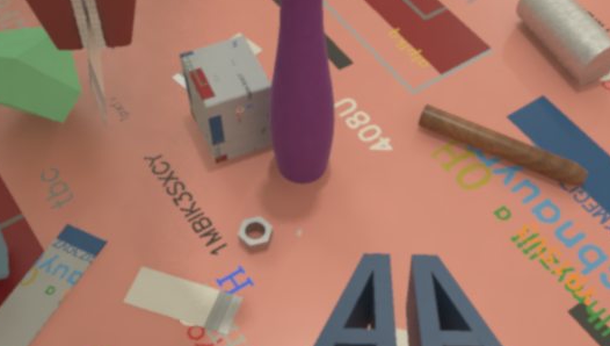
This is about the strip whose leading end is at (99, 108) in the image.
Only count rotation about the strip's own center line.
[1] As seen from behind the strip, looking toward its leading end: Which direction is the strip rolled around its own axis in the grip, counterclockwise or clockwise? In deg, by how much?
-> 4.1° clockwise
